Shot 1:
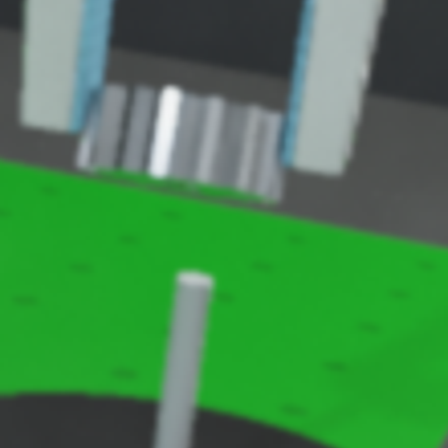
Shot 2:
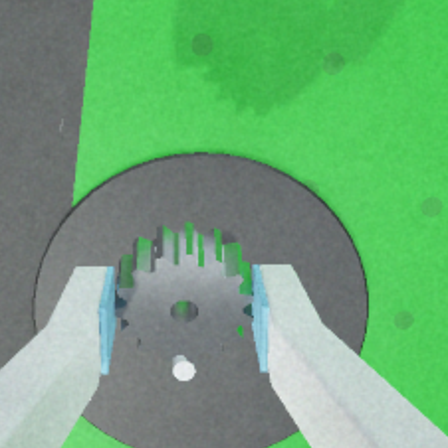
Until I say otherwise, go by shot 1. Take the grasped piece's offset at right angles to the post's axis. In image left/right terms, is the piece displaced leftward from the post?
Yes

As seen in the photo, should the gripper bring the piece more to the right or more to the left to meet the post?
It should bring it more to the right.

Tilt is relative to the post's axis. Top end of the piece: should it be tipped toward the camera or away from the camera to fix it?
toward

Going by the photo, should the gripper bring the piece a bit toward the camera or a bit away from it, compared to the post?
A bit away from the camera, 33 mm.
